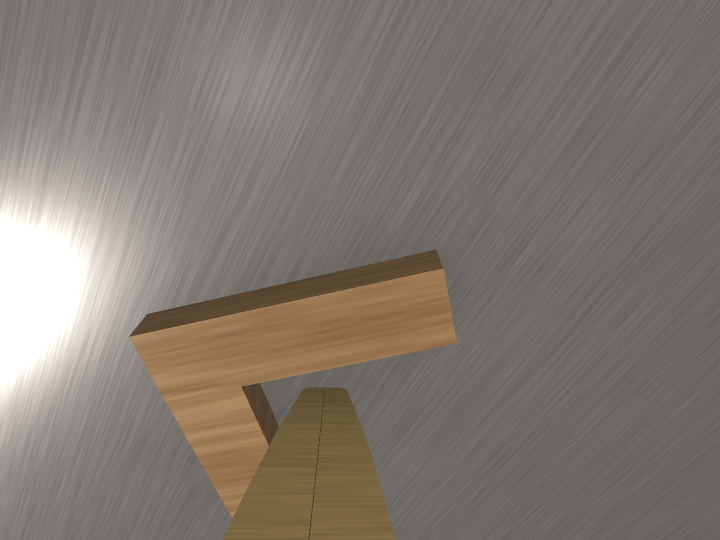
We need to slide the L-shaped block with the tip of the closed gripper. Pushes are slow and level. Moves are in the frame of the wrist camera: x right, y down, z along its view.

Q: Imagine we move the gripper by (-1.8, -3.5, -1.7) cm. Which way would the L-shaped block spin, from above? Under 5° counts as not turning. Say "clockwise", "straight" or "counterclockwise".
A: counterclockwise

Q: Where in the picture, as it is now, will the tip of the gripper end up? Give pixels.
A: (254, 284)

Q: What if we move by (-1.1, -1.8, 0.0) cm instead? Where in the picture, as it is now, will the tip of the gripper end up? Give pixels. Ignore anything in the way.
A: (291, 337)

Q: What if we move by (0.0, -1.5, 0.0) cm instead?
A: (325, 347)

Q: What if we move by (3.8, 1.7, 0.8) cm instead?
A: (439, 437)

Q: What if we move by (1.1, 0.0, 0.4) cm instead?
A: (360, 390)

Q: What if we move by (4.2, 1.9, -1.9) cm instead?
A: (473, 480)
